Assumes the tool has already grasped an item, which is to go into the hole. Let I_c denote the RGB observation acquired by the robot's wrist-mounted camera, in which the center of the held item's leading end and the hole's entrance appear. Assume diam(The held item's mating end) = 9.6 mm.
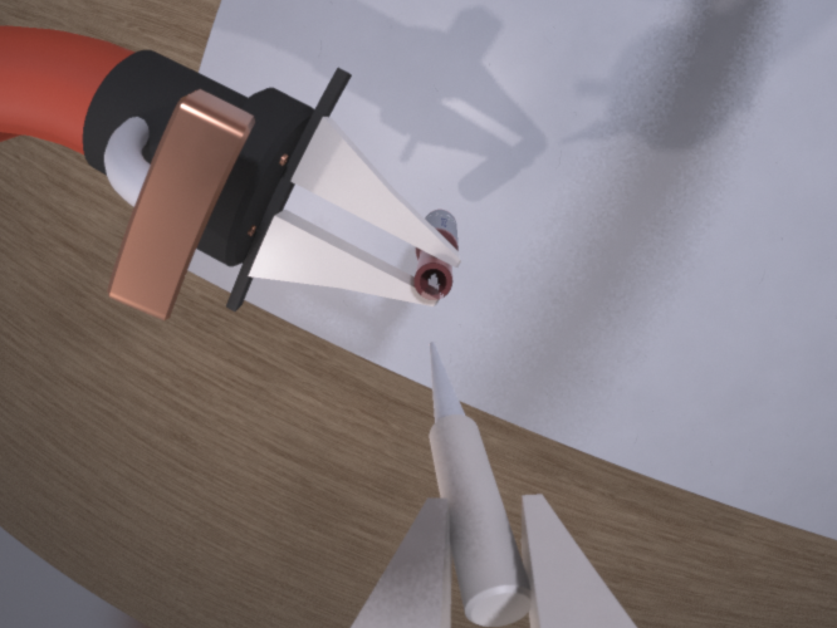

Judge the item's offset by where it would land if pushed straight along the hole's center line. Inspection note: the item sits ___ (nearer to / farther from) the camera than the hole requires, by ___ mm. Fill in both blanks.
Farther from, 10.5 mm
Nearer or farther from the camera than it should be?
farther
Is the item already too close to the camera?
No
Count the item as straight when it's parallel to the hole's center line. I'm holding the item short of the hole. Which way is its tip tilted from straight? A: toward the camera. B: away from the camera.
A
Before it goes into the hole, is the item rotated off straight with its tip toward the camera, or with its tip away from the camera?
It's rotated with its tip toward the camera.
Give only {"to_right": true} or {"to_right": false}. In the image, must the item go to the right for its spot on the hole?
{"to_right": false}
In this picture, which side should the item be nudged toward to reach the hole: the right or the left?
It should be nudged toward the left.
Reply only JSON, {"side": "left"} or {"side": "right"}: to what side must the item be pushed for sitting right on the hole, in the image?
{"side": "left"}
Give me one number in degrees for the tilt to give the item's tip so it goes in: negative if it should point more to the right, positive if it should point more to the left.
-7.9°
